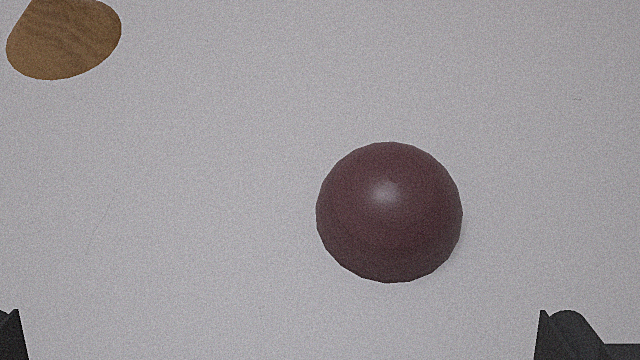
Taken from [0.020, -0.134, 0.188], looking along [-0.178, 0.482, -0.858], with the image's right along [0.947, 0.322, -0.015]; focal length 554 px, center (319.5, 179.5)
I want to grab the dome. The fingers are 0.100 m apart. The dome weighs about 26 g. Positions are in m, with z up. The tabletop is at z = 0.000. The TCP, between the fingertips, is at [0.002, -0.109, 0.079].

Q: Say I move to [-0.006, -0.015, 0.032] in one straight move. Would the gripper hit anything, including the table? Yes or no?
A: No
